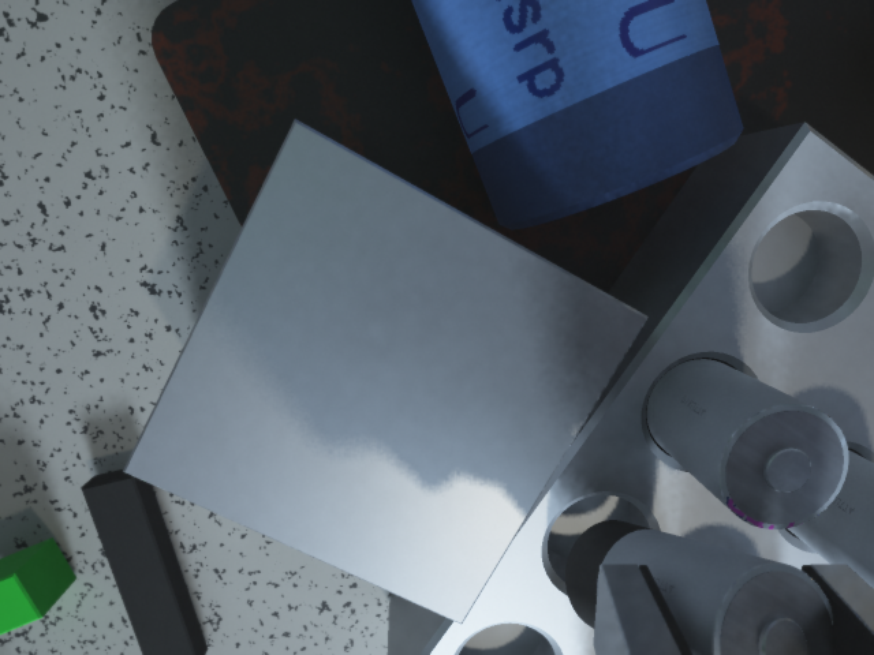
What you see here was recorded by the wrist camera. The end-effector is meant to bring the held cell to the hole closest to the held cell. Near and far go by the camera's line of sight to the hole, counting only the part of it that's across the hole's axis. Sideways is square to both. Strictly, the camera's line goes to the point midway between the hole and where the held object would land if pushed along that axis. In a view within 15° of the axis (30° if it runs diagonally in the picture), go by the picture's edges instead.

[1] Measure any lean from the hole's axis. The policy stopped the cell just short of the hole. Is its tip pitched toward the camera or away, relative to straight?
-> Its tip is pitched away from the camera.

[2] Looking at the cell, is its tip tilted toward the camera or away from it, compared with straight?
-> away

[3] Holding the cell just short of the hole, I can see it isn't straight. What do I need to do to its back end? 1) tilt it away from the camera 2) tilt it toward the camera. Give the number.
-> 1

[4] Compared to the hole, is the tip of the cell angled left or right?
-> Left.

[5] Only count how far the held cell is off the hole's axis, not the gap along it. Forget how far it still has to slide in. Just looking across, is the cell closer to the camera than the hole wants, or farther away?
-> farther away
